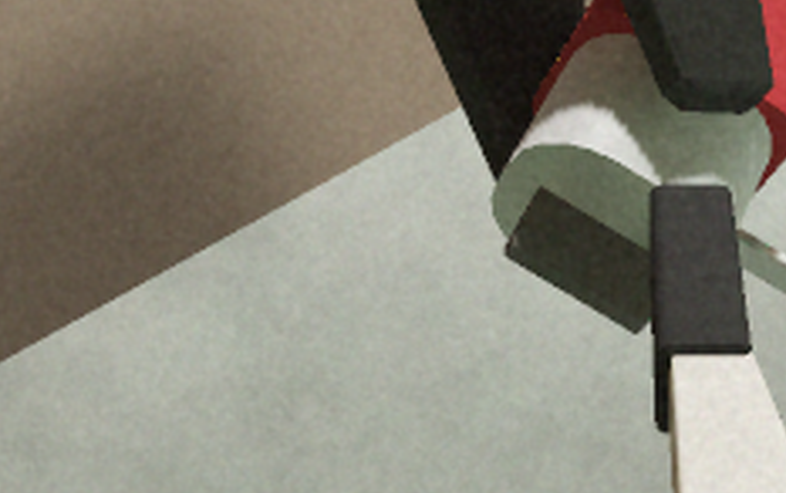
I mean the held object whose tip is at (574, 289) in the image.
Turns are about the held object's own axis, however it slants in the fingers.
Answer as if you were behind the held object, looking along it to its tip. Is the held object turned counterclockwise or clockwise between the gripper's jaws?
clockwise
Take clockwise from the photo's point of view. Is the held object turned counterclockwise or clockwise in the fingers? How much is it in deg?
counterclockwise, 11°
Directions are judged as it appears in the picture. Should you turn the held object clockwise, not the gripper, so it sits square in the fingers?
yes
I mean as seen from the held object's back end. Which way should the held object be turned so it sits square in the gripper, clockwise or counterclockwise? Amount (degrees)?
counterclockwise, 11°
